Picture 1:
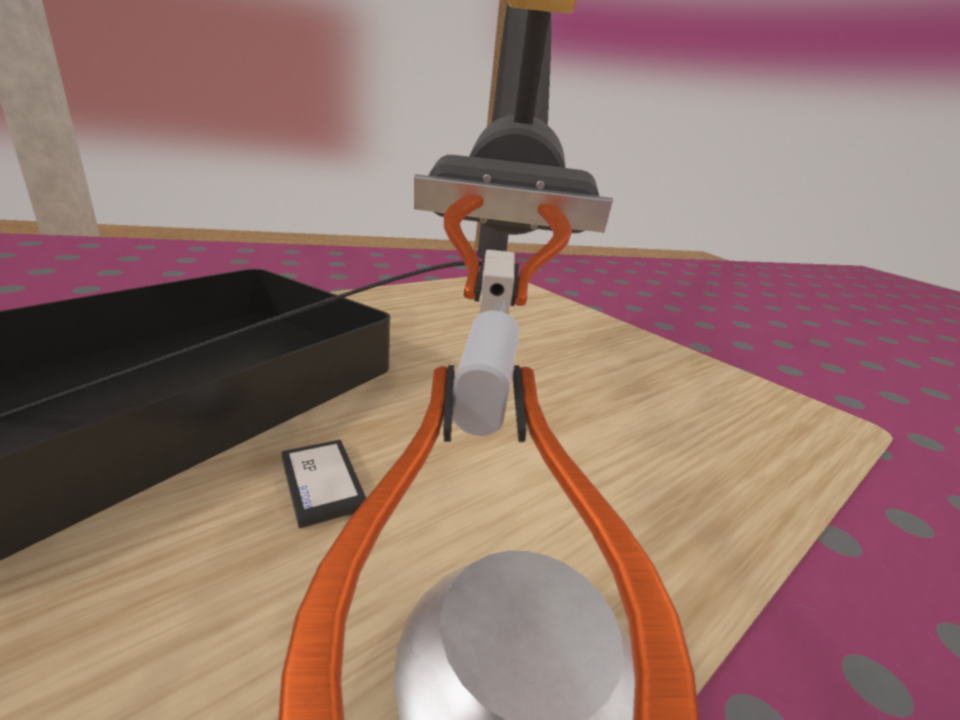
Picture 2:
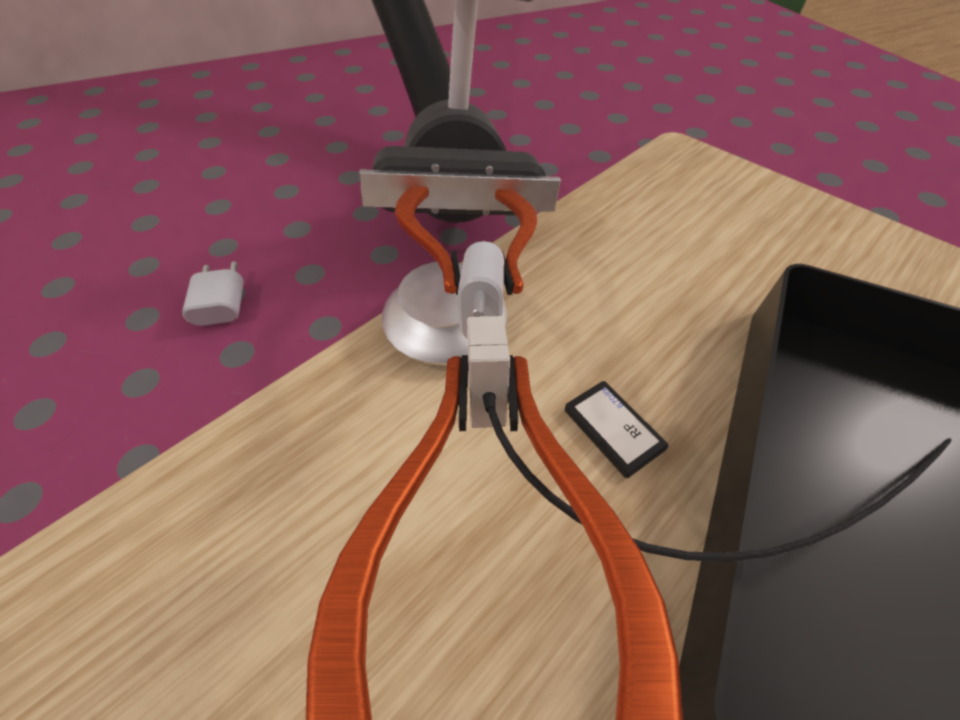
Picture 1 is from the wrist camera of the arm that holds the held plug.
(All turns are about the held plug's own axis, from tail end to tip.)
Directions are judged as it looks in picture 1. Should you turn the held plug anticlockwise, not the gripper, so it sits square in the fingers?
Yes
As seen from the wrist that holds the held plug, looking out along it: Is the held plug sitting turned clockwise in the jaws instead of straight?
Yes
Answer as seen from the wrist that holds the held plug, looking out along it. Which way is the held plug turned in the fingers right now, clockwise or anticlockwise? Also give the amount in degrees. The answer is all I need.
Clockwise, 5°
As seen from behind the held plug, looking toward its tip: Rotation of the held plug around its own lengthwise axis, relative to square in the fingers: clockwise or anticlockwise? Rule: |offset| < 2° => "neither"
Clockwise
